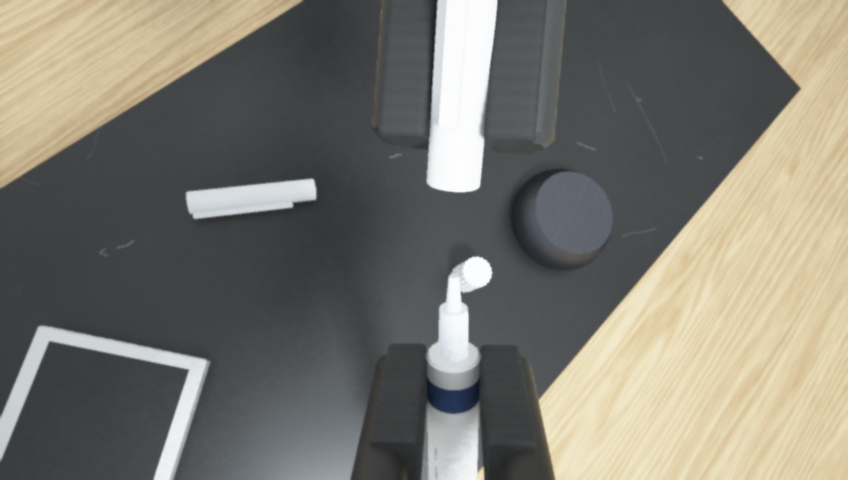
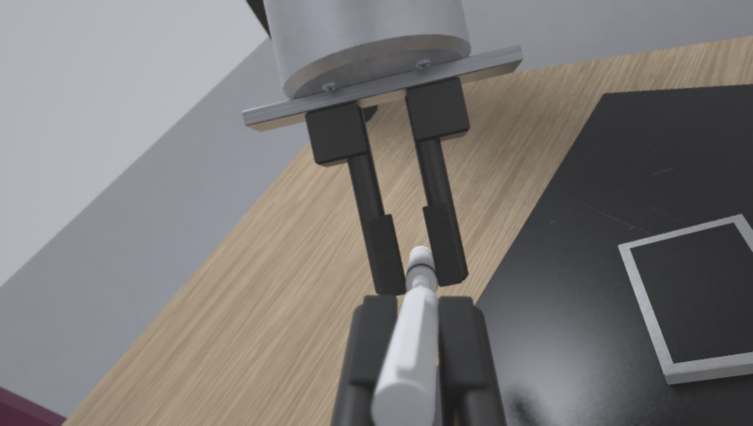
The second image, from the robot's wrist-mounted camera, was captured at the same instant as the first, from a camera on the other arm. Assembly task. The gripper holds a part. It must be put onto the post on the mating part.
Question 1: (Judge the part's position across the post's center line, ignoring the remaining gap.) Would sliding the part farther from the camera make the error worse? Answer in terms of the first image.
No
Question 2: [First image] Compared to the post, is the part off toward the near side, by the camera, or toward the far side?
Toward the near side, 1.5 mm.
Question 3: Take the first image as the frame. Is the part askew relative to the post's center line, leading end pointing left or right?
Left
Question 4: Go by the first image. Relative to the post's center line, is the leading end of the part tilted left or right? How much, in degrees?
4 degrees left
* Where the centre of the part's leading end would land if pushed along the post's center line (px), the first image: (452, 280)
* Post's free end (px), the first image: (453, 276)
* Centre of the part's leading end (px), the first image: (453, 185)
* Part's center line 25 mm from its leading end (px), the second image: (415, 337)
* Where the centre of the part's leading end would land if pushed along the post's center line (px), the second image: (421, 290)
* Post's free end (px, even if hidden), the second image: (421, 294)
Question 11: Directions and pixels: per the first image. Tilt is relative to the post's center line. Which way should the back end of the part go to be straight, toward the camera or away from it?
Toward the camera, by 4°.
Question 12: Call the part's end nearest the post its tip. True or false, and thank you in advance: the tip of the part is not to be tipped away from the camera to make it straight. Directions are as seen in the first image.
False
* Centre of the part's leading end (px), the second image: (421, 304)
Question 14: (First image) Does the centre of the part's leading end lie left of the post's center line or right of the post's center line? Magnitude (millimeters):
0.2 mm left
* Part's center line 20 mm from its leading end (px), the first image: (461, 76)
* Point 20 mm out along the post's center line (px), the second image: (421, 309)
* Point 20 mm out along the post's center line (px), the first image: (454, 186)
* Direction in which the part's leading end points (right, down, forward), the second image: [0.14, -0.11, 0.98]
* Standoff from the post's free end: 20.7 mm
